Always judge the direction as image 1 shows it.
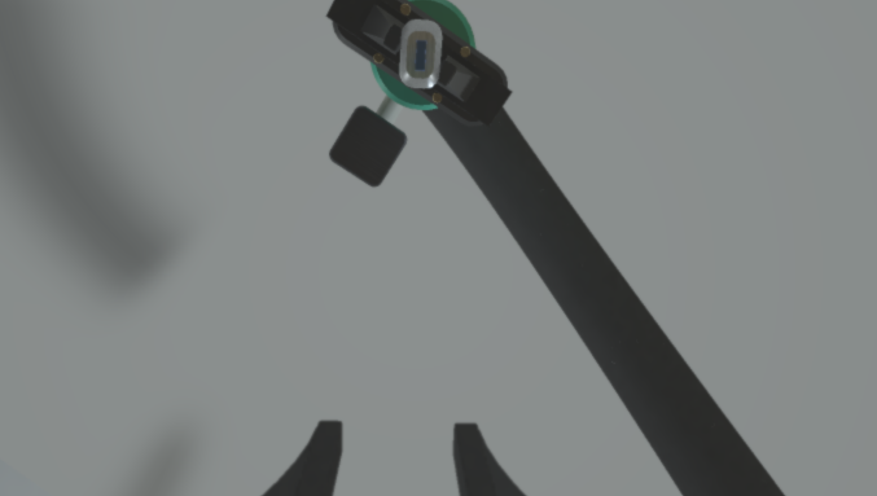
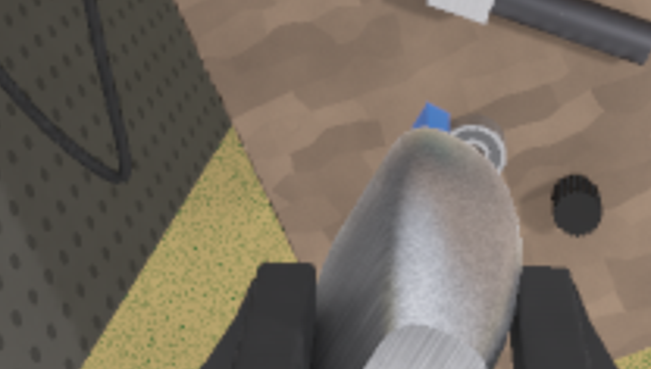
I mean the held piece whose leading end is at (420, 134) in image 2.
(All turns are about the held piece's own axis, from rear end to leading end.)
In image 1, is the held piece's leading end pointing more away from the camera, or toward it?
toward
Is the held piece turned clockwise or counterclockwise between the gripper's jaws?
counterclockwise
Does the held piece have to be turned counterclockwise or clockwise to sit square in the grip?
clockwise
